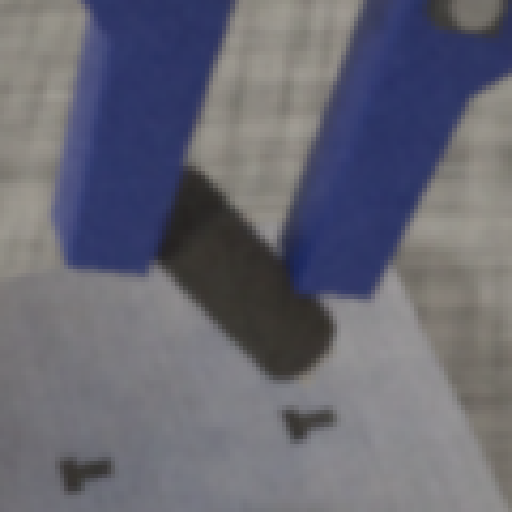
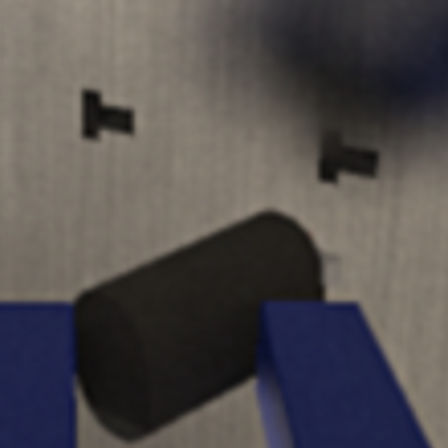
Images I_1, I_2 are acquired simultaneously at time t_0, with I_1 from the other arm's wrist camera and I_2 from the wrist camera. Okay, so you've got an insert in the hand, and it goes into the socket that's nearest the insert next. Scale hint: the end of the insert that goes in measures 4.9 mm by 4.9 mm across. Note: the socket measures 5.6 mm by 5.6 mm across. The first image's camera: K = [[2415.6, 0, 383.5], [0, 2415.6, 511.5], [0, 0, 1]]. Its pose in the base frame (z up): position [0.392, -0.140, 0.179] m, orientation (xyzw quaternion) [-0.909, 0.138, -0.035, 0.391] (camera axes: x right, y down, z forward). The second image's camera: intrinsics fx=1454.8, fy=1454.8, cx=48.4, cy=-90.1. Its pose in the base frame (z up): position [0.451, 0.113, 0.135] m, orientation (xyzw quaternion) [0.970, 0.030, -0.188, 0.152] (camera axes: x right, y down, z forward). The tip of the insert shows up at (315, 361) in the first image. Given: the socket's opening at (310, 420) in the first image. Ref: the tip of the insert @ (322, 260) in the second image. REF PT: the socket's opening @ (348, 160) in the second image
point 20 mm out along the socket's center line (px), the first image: (297, 272)
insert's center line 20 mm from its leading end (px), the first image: (205, 244)
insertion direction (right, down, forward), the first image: [0.04, 0.72, 0.69]
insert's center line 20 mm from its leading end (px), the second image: (155, 343)
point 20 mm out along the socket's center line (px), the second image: (301, 265)
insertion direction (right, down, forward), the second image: [0.37, -0.28, 0.88]
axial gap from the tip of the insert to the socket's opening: 11.6 mm
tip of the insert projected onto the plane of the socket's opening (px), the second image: (347, 200)
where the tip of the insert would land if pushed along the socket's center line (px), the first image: (323, 446)
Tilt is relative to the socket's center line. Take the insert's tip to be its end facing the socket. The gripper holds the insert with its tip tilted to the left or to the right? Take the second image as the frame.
The tip is tilted to the right.
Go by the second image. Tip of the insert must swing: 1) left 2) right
1
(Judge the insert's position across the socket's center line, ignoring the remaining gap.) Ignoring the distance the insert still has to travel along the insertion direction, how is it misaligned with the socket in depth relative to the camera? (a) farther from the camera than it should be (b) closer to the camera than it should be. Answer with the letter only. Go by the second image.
a
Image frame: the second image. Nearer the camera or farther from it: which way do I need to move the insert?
Nearer the camera.
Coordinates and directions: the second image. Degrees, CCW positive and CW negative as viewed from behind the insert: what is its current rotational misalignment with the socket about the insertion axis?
9°
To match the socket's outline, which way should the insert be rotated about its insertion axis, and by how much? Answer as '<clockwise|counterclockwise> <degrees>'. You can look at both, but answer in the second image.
clockwise 9
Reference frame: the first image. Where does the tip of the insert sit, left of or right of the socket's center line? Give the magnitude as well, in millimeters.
right, 1.1 mm
